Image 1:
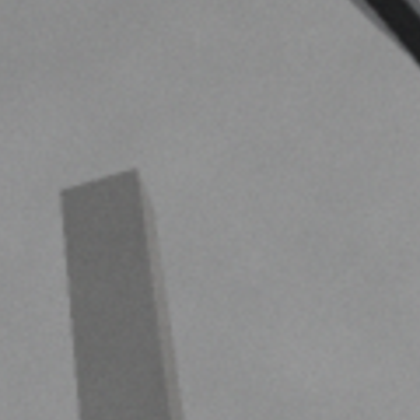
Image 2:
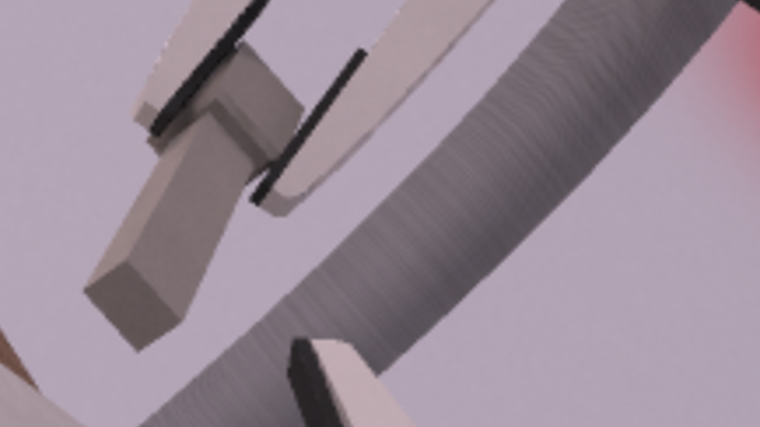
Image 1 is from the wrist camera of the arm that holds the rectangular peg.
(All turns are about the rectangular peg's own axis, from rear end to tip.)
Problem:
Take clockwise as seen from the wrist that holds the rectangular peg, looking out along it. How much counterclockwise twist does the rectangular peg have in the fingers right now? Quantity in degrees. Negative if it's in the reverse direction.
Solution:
17

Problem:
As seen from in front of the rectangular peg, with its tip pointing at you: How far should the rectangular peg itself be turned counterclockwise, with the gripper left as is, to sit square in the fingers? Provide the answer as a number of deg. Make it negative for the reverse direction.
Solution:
17

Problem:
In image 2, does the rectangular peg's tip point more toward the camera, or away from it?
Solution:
toward

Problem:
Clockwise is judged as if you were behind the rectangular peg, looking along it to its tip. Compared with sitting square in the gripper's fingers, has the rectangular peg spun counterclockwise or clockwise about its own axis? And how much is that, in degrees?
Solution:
counterclockwise, 17°

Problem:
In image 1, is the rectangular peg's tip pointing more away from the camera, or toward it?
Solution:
away
